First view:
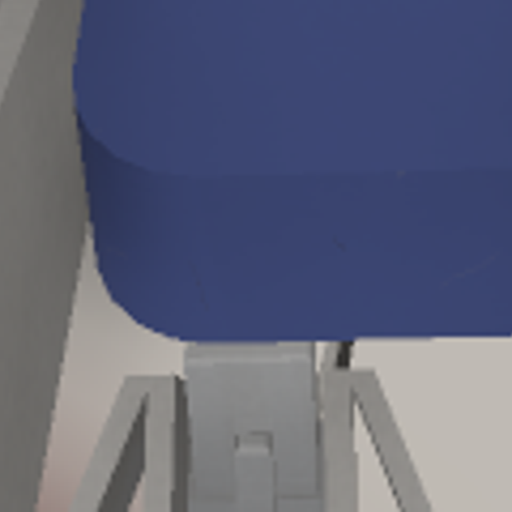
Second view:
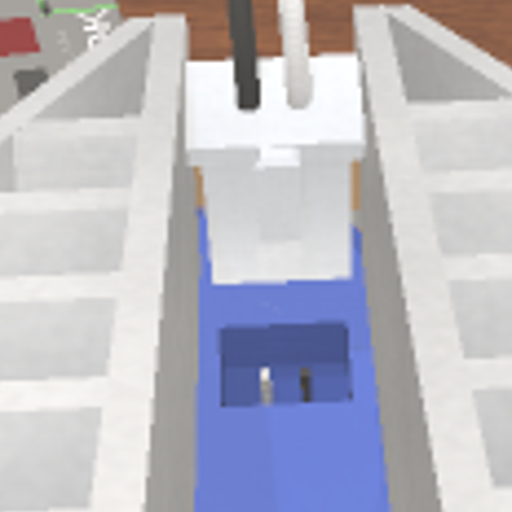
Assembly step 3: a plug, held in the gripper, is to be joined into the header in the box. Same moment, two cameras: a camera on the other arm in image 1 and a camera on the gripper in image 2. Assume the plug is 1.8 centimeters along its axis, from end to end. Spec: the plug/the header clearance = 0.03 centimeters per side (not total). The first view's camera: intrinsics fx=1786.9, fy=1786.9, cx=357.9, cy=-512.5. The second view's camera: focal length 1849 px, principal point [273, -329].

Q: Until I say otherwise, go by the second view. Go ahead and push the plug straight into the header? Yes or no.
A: Yes. It's lined up and straight, so slide it straight in.

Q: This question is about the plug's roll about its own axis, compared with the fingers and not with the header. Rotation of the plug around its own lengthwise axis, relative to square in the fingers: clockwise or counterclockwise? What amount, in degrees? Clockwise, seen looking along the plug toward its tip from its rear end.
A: 0°

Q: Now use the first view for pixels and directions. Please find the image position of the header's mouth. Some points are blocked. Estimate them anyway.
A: [237, 145]

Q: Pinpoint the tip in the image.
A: [249, 324]

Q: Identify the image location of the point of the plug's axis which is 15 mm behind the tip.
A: [258, 452]

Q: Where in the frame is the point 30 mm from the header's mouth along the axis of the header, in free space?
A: [257, 423]

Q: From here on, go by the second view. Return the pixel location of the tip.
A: [280, 244]

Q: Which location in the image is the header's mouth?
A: [284, 363]

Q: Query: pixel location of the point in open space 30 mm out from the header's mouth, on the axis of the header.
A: [275, 155]

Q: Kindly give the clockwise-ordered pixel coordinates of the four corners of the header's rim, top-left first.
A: [219, 327], [347, 321], [352, 401], [220, 407]

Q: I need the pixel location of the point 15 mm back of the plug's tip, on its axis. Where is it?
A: [275, 127]

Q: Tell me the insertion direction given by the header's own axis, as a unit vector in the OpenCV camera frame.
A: [0.02, 0.70, 0.71]

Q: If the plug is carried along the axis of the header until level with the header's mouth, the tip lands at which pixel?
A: [285, 363]

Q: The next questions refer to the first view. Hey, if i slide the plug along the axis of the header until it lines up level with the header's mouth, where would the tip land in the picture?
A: [236, 145]

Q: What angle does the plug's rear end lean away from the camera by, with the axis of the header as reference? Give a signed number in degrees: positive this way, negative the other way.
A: 0
